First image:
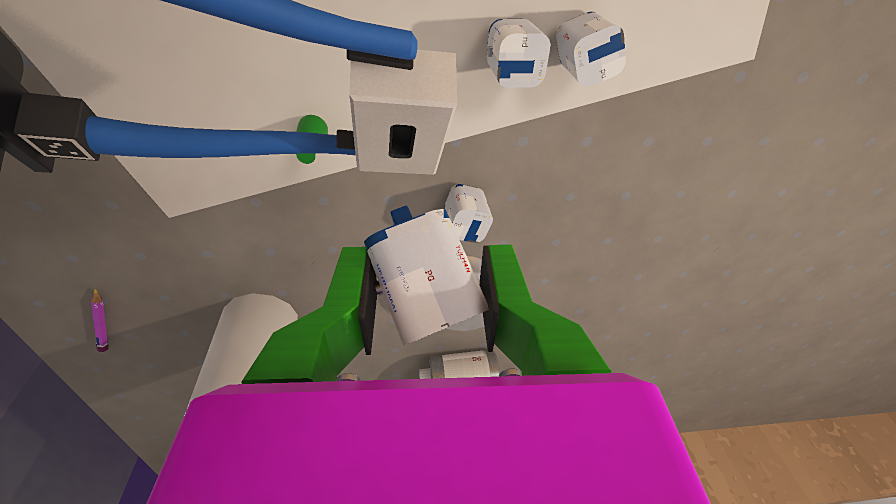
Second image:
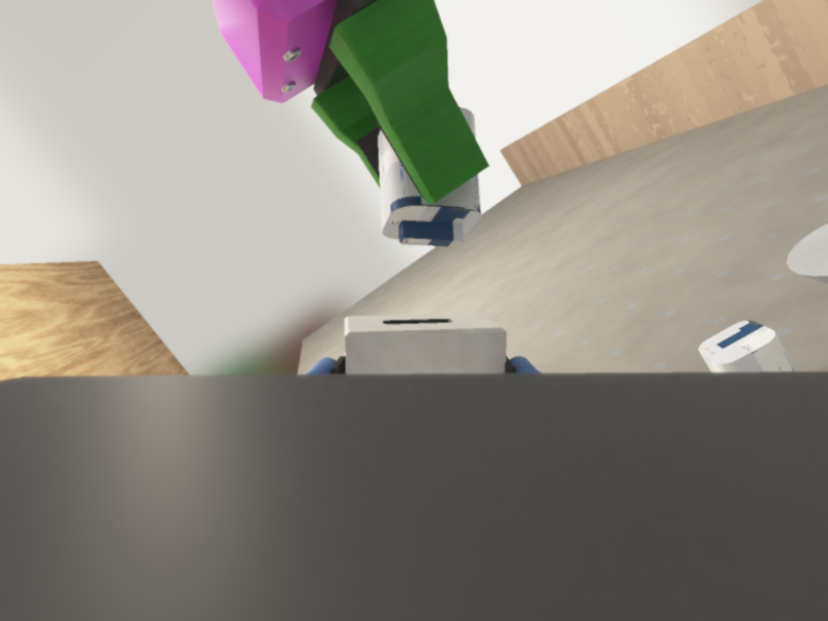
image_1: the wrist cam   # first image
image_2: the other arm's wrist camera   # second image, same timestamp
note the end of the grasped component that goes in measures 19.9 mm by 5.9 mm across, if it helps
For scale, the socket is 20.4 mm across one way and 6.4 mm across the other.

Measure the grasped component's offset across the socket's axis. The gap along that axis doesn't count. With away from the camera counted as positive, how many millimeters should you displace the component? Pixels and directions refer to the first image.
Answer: -4 mm
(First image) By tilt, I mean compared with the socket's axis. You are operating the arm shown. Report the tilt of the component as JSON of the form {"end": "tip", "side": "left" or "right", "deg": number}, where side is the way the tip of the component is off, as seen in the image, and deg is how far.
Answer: {"end": "tip", "side": "left", "deg": 22}
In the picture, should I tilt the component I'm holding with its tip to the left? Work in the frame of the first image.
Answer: No
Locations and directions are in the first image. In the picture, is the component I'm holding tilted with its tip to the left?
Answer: Yes
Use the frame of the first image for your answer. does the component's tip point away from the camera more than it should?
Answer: no
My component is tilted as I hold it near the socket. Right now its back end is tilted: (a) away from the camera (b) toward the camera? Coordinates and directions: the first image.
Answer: a
